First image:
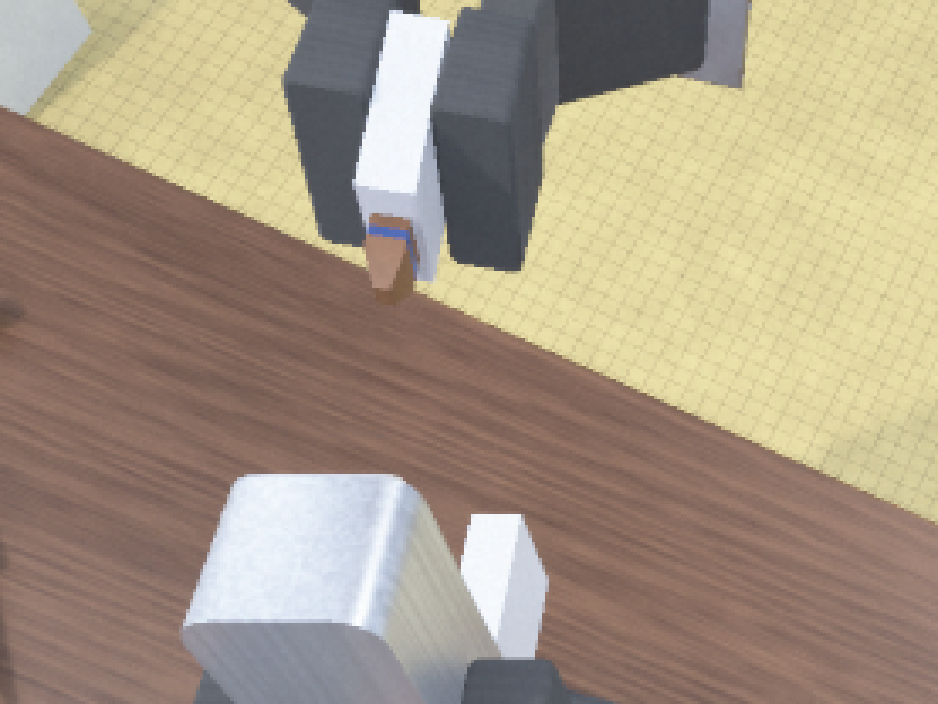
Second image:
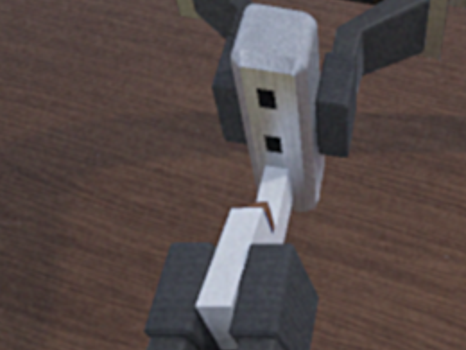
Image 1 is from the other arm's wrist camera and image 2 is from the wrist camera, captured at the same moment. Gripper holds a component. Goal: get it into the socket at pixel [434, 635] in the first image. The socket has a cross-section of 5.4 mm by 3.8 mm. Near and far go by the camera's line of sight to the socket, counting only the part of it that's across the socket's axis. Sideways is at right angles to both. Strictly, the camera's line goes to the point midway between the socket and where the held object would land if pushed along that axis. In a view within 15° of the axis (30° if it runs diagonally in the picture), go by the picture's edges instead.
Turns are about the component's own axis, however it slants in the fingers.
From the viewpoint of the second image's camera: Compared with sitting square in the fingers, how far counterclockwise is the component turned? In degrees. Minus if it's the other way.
0
